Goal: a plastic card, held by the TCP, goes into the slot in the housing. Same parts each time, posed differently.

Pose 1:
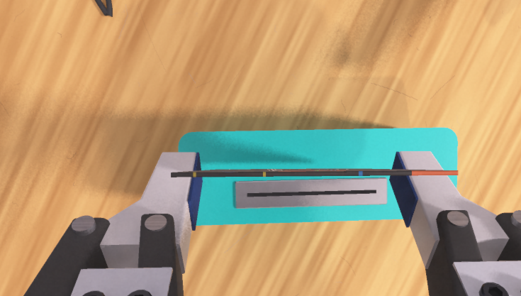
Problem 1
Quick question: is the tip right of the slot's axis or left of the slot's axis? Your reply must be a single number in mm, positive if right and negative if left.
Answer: -11
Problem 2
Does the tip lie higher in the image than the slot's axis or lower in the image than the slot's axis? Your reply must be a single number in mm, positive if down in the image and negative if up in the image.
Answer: -11
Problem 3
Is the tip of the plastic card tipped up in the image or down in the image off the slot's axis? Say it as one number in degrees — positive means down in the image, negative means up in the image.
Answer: 4.5
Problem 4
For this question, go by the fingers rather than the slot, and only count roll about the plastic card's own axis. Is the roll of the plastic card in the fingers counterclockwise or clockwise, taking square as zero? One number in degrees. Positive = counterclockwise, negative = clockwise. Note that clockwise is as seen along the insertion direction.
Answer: 0.0
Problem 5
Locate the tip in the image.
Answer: (287, 170)
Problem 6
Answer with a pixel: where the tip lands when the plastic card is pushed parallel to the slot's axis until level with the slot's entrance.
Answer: (285, 167)

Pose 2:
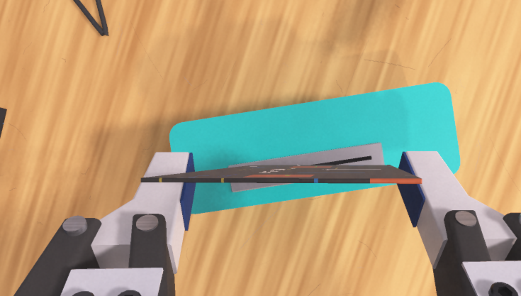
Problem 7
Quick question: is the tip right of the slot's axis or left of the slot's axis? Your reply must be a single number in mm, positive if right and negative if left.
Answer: 5
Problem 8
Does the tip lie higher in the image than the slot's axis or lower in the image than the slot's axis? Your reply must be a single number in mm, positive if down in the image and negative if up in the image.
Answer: -1
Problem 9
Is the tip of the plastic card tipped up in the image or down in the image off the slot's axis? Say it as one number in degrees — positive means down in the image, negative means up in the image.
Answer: -1.1
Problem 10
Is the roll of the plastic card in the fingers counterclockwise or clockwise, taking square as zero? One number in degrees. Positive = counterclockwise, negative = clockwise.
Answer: 0.2
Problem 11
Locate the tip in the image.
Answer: (318, 166)
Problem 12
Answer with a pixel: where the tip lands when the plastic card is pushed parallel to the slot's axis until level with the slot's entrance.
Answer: (317, 165)

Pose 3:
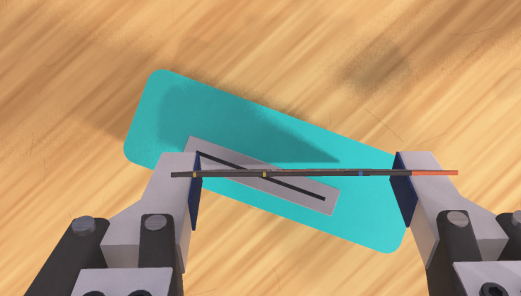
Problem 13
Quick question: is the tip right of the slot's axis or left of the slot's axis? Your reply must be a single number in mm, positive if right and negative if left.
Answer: 10
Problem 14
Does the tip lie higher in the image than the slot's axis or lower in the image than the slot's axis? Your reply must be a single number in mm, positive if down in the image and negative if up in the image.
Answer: -2
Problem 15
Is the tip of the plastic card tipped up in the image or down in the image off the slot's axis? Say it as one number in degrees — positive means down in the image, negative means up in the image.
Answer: 0.0
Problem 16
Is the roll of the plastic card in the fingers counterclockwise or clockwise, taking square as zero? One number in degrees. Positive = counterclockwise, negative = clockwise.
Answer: 0.0
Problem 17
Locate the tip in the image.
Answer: (287, 170)
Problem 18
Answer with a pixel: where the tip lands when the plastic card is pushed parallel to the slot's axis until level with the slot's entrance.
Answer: (286, 169)

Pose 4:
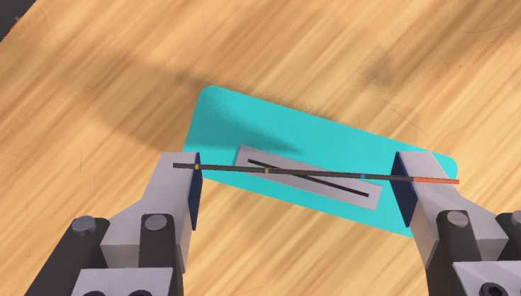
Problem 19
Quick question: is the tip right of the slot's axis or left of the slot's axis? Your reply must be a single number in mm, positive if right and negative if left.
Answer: -11
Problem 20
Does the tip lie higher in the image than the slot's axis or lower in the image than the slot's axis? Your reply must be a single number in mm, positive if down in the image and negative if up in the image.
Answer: -4
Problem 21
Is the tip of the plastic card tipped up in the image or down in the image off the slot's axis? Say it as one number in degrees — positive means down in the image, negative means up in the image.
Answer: 0.0
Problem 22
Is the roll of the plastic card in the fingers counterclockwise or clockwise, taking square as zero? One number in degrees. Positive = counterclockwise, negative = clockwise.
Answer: -3.7
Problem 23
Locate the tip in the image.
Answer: (285, 170)
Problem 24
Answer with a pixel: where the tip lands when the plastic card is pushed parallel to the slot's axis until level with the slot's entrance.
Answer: (283, 169)

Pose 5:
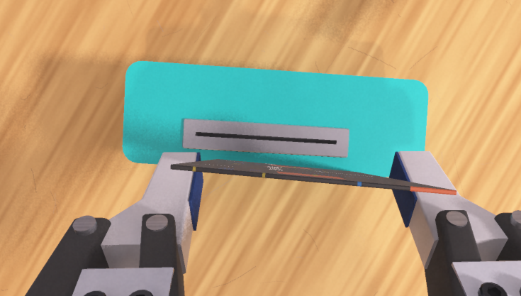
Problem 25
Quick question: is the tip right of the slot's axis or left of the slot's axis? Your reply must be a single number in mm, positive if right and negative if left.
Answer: 8
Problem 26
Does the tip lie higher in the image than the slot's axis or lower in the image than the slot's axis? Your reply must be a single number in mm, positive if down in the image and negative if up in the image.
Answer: 11
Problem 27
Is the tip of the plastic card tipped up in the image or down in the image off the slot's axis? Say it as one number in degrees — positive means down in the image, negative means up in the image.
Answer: 0.0
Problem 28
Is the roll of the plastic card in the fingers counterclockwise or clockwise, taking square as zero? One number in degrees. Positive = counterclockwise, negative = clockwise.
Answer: -5.6
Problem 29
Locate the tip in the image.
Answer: (287, 166)
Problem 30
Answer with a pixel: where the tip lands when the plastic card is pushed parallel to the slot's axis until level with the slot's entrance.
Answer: (287, 166)
